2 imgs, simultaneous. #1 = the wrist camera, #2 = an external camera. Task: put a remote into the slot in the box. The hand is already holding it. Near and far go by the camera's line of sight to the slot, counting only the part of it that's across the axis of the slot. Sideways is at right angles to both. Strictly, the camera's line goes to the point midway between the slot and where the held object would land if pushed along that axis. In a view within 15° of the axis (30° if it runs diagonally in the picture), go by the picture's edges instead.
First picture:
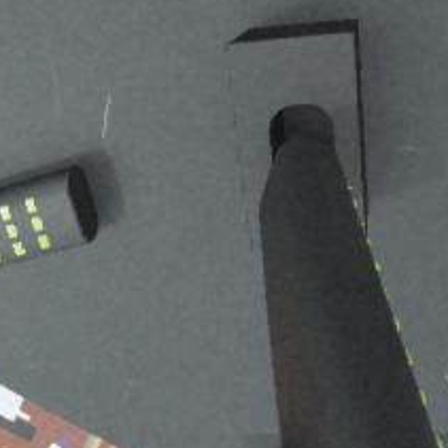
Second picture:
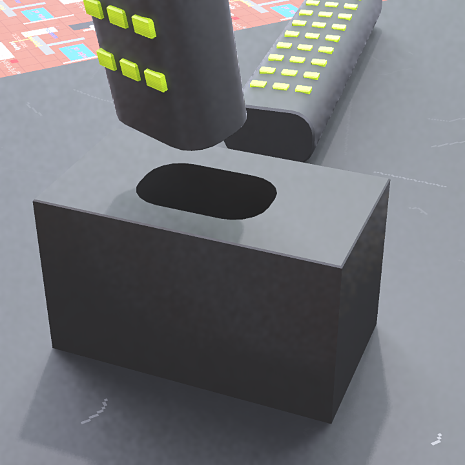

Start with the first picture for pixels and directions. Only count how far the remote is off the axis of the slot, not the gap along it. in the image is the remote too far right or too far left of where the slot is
too far right

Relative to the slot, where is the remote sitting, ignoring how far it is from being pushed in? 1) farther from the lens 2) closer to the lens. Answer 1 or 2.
1

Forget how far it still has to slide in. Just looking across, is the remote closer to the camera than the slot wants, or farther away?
farther away

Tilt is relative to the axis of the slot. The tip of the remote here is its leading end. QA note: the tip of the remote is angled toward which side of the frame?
Left

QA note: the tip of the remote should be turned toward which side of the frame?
Right

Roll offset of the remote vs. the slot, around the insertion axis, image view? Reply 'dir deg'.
cw 24
